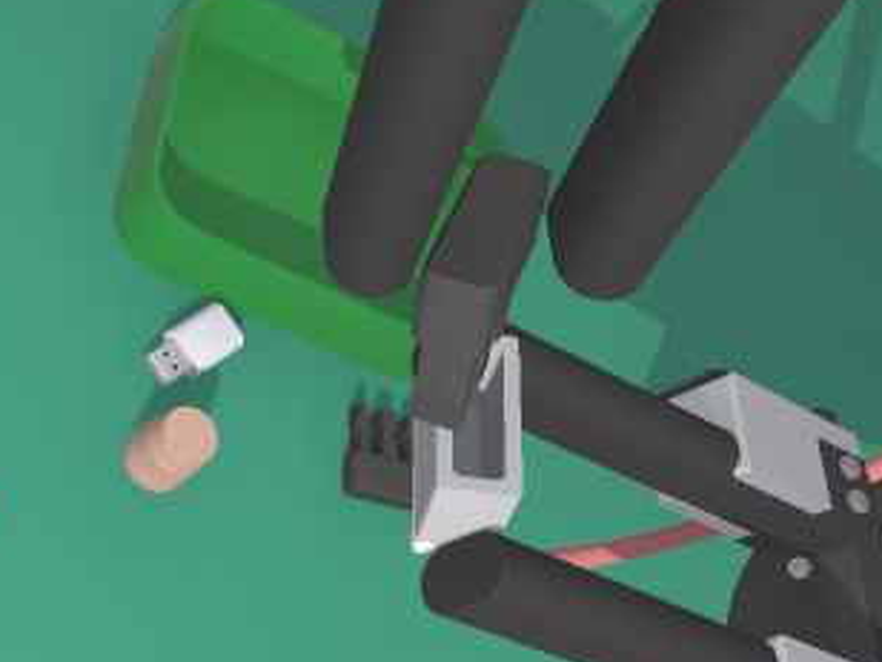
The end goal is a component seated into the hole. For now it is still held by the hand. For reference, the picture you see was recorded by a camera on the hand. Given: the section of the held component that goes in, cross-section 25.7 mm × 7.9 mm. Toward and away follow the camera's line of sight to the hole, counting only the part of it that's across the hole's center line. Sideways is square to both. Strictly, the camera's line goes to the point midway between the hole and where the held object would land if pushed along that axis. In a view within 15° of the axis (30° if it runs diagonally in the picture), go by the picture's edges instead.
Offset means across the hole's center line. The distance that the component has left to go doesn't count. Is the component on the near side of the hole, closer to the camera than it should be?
Yes
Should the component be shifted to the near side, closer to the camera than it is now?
No
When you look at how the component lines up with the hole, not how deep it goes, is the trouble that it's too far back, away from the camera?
No
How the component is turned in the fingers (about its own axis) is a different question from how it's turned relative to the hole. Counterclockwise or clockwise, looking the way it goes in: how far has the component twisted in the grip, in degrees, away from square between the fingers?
clockwise, 27.5 degrees
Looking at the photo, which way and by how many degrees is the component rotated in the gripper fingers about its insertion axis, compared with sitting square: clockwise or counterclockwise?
clockwise, 27.5°
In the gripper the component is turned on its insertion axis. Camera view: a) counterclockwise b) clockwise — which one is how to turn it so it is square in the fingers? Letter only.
a
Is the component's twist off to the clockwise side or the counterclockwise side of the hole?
clockwise
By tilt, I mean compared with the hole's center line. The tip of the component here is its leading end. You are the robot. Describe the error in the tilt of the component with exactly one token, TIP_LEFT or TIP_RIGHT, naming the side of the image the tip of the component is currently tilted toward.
TIP_RIGHT
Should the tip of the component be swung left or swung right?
It should be swung left.
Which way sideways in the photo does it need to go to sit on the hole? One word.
right
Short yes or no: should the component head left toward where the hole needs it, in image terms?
No
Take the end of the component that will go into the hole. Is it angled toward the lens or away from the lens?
Toward the lens
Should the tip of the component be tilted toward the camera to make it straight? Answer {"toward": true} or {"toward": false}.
{"toward": false}
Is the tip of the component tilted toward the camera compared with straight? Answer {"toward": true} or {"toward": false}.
{"toward": true}
